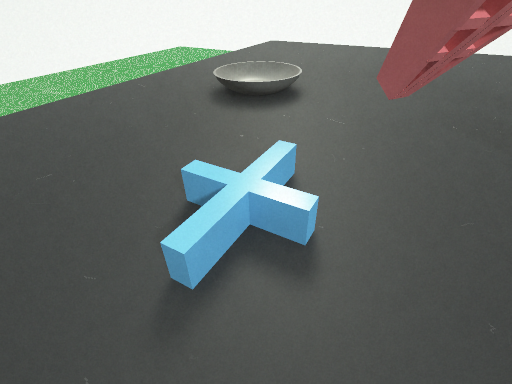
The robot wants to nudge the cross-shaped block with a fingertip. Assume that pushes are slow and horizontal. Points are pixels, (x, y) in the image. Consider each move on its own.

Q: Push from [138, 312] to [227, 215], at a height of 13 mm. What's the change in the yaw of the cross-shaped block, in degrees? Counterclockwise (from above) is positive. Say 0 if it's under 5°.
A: 0

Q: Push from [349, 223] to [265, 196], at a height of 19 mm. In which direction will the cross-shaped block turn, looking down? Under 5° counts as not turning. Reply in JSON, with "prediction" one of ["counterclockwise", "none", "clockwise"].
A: {"prediction": "none"}

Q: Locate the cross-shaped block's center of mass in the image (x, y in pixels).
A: [245, 198]

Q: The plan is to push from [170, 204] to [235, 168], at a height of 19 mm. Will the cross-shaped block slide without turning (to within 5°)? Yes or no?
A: No

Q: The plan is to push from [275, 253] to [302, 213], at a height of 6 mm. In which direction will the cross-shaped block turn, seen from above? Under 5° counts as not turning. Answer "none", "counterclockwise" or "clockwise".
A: counterclockwise

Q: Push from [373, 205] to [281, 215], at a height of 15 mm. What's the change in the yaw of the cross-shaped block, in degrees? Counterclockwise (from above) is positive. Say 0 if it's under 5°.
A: -19
